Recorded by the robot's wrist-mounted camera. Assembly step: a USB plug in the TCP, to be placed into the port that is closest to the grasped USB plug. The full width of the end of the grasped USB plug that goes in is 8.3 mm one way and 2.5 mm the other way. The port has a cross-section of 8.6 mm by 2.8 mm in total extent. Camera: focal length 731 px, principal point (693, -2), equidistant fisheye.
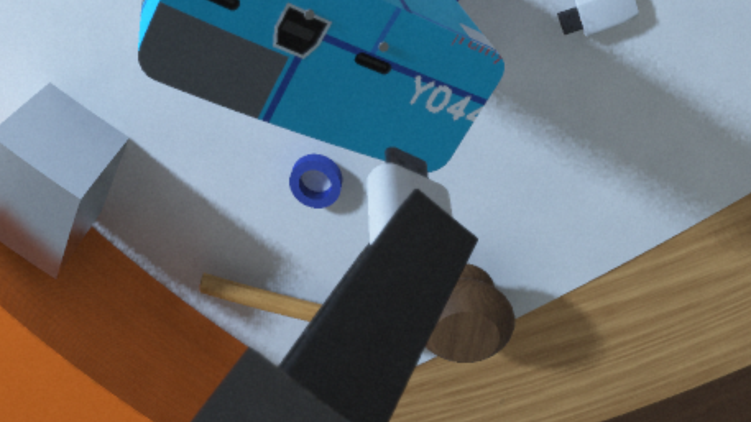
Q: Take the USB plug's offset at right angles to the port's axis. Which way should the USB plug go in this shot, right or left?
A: It should go right.
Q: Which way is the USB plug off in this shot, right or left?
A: It's off to the left.
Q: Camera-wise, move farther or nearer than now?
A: Nearer
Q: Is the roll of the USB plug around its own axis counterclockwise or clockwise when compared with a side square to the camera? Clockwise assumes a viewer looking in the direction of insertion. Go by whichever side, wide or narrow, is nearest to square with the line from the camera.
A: Clockwise
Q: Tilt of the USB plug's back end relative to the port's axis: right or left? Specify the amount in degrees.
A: Left, 16°
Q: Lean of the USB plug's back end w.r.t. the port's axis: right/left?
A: Left
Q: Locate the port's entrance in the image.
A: (373, 63)
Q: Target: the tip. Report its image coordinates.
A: (405, 157)
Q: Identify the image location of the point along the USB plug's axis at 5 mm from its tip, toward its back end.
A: (407, 177)
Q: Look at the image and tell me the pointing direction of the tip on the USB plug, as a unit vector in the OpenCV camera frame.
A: [-0.35, -0.51, 0.79]
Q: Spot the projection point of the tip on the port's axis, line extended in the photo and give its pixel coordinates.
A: (412, 139)
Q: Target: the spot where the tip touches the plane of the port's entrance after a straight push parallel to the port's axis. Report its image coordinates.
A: (367, 80)
